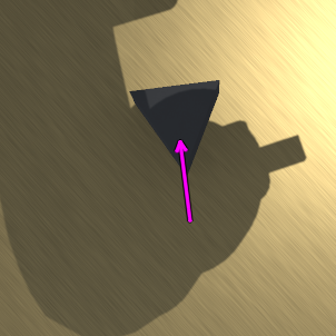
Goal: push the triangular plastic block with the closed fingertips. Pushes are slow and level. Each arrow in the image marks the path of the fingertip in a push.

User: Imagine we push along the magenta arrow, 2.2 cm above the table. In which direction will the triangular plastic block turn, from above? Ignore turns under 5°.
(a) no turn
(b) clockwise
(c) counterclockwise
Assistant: a
